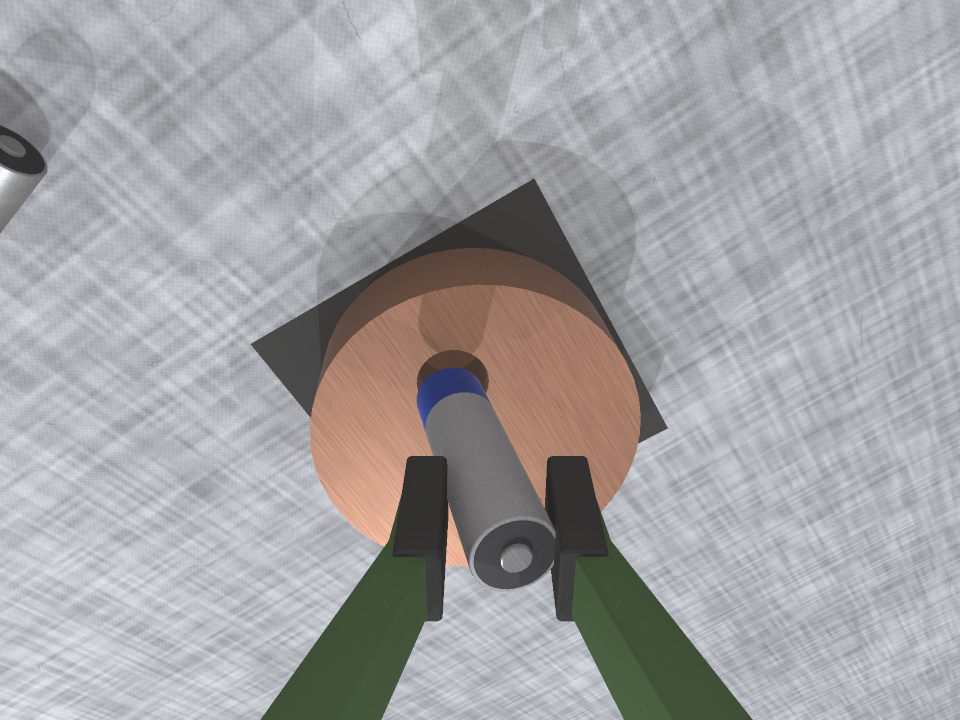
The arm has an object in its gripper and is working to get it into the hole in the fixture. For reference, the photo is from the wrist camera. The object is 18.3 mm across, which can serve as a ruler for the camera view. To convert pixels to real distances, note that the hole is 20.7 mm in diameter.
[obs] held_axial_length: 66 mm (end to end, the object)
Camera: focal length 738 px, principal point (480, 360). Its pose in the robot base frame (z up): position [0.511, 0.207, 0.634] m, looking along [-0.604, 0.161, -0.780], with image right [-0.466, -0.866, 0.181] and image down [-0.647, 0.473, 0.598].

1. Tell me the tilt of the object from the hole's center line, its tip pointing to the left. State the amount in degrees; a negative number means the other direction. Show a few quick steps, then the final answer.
Tip at (449, 397)
50 mm back along its center line: (496, 509)
If it were straight, that would be at (460, 515)
The difference has a component of 36.4 px to the right
At about 4.76 px/mm, that's 36.4 / 4.76 = 7.6 mm
Its rear end leans asin(7.6 / 50) = 9° that way, so its tip points to the left
Answer: 9
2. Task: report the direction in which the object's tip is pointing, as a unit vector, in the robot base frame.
[-0.15, 0.14, -0.98]
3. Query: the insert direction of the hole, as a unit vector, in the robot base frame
[-0.21, 0.00, -0.98]
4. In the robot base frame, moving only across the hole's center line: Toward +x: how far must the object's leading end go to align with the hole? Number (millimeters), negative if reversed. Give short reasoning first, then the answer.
Move to the right ≈ 1.2 mm, along [-0.43, -0.90, 0.09]
Move further from the camera ≈ 2.3 mm, along [-0.88, 0.44, 0.19]
x: 1.2 × -0.43 + 2.3 × -0.88 = -2.5 mm
Answer: -2.5
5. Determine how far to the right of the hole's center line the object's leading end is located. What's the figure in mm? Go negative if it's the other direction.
-1.2
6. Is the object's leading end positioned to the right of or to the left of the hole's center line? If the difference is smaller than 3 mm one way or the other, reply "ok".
ok
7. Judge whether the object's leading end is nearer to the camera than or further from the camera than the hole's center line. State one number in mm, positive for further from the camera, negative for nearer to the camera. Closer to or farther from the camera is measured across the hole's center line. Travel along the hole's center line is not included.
-2.3
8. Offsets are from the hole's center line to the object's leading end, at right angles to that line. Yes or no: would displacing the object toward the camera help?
No
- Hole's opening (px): (452, 382)
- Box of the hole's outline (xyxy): [416, 350, 488, 413]
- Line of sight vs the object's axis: 31°
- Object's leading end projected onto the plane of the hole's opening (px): (447, 375)
